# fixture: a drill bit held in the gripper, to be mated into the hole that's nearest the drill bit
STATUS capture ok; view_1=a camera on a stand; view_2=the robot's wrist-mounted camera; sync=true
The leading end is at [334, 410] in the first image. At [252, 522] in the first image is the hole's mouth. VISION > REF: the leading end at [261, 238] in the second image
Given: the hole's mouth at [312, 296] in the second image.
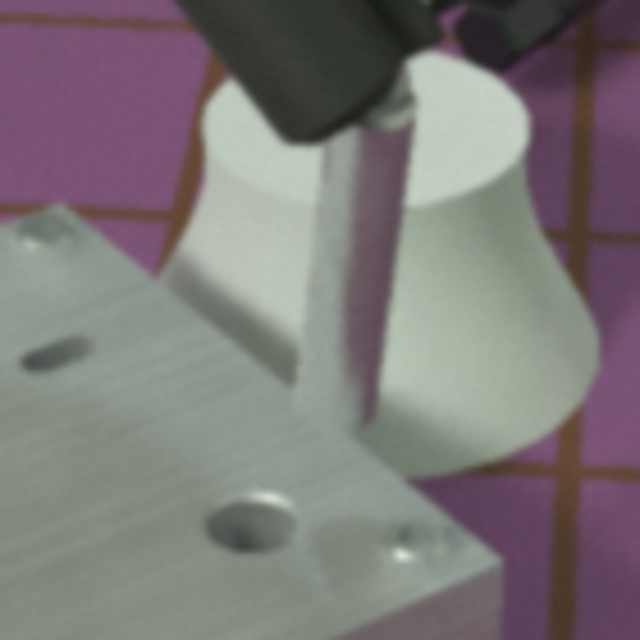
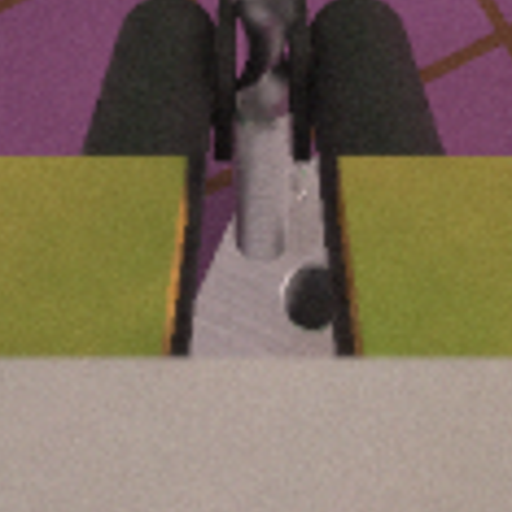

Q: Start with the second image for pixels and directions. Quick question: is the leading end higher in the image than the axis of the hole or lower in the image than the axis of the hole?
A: higher

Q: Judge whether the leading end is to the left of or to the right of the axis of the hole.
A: left

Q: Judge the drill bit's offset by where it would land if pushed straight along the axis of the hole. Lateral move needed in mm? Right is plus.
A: 5.6 mm

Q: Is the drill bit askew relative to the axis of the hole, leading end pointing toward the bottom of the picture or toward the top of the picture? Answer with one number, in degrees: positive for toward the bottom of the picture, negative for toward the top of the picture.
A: 9

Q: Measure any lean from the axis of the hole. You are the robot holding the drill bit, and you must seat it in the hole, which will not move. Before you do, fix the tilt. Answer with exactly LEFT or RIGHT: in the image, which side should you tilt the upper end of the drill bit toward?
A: LEFT

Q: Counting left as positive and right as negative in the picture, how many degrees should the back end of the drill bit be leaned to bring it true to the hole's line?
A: 7°

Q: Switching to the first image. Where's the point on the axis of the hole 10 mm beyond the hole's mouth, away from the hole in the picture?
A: [251, 429]

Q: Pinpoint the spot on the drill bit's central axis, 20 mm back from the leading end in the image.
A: [355, 242]

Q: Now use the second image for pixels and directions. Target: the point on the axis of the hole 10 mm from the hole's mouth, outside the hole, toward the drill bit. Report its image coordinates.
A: [304, 278]

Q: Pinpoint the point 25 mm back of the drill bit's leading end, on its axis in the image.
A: [261, 147]

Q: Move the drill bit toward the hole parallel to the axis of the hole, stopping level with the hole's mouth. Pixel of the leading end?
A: [271, 258]

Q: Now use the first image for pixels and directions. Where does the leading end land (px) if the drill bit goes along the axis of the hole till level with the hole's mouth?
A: [334, 506]

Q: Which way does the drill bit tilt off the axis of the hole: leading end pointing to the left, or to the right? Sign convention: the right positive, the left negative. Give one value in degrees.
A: -5

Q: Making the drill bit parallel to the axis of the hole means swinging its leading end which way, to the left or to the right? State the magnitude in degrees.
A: right, 5°
